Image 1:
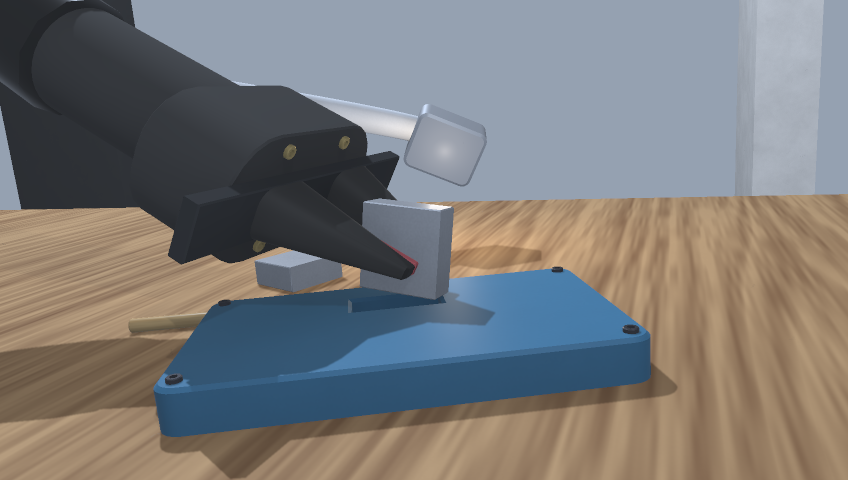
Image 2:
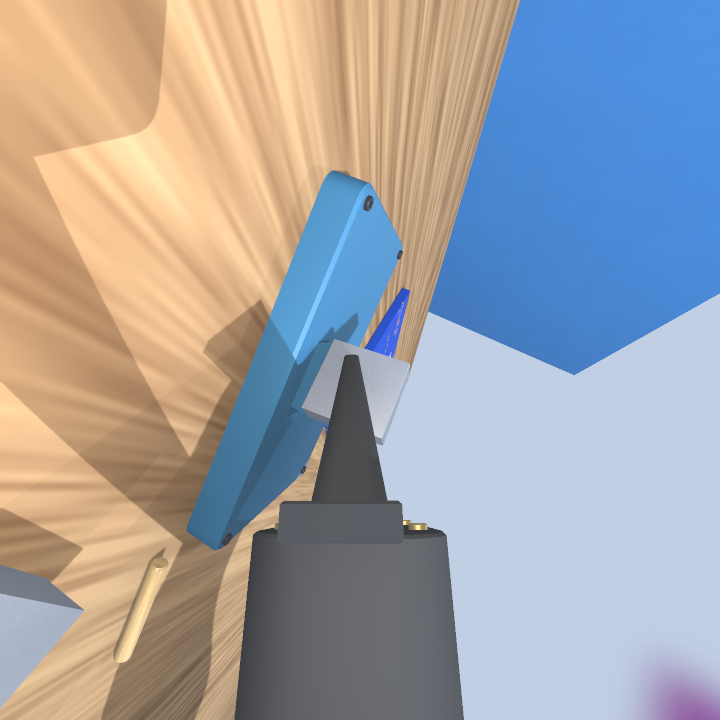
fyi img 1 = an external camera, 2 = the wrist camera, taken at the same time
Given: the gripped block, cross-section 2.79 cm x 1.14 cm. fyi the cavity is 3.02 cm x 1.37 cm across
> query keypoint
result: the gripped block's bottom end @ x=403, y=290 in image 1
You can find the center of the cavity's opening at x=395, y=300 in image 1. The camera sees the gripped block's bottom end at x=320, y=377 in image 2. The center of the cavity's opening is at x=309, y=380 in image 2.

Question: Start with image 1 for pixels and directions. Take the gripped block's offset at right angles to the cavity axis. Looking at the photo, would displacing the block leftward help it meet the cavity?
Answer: Yes
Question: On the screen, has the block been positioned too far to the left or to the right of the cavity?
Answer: It has been positioned too far to the right.
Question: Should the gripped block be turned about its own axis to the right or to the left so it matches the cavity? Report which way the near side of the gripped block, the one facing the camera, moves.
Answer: right
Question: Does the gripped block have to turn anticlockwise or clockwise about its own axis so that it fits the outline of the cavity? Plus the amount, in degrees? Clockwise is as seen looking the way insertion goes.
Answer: anticlockwise, 30 degrees
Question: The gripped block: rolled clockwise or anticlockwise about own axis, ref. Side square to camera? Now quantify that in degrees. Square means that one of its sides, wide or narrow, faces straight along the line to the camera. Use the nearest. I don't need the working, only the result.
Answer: clockwise, 25 degrees
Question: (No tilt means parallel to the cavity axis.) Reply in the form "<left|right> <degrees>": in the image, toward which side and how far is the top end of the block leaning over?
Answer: right 8
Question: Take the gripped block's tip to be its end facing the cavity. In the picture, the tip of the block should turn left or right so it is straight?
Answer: right
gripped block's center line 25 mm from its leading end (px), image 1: x=407, y=217
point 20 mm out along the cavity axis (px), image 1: x=390, y=243
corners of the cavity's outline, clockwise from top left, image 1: x=351, y=299, x=437, y=290, x=442, y=302, x=351, y=311
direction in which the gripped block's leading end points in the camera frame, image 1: [-0.06, 0.98, 0.18]
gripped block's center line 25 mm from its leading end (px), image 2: x=384, y=400
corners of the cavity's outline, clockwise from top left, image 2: x=318, y=344, x=331, y=343, x=301, y=412, x=286, y=420
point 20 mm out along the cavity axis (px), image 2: x=356, y=405
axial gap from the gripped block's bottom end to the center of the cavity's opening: 3.5 mm
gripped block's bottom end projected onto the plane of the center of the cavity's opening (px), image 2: x=312, y=373
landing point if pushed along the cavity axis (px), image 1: x=404, y=299
